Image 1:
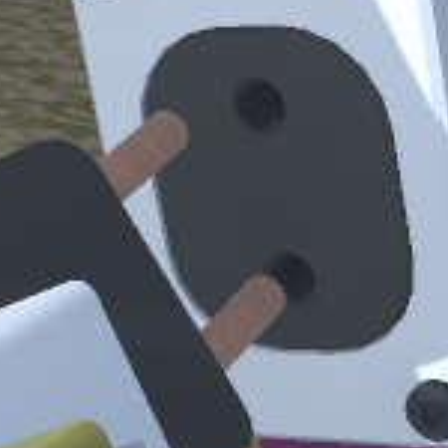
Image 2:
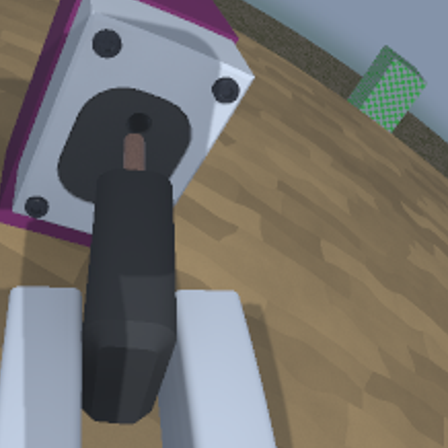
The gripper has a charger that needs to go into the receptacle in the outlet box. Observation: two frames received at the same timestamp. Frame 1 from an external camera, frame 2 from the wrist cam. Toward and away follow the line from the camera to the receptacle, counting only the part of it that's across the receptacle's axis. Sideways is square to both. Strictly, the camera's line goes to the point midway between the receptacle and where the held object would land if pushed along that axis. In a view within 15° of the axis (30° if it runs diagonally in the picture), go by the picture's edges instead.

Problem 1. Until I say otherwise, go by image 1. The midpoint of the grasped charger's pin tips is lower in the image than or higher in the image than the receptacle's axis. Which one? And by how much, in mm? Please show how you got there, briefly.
Tip at (220, 210), receptacle at (274, 194)
Gap along the axis ≈ 11.0 mm
Pushed straight in, it lands at (270, 171)
Its miss has a component of 20.5 px up in the image
Scale that way ≈ 9.75 px/mm
Offset = 20.5 / 9.75 = 2.1 mm
So: Higher, 2.1 mm
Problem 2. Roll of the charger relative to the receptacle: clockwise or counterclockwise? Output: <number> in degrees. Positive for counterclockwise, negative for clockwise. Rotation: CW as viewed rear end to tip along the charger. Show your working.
Across its tip, its midline runs from (160, 110) to (279, 309)
Matched to the receptacle, that would run from (192, 103) to (247, 313)
So it's rolled about 20° counterclockwise
So: 20
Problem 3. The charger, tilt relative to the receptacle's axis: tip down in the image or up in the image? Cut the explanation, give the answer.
Up
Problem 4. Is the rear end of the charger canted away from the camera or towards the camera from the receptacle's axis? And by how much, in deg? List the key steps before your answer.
If it were straight, the charger would be seen about 36° from end-on
It's seen about 42° from end-on
Its rear end leans 42 - 36 = 6° away from the camera, so its tip points towards the camera
So: Away, 6 degrees
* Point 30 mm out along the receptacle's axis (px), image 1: (127, 314)
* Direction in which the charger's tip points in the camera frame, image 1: [0.45, -0.45, 0.77]
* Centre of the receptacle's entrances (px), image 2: (123, 154)
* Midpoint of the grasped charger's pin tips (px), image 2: (130, 172)
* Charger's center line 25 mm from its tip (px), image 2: (128, 254)
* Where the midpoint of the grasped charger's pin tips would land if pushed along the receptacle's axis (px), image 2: (127, 146)
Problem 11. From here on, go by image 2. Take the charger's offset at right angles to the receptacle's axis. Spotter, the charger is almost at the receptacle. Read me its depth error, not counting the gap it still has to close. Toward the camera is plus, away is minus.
+2.2 mm
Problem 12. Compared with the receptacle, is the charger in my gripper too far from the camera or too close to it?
It's too close to the camera.
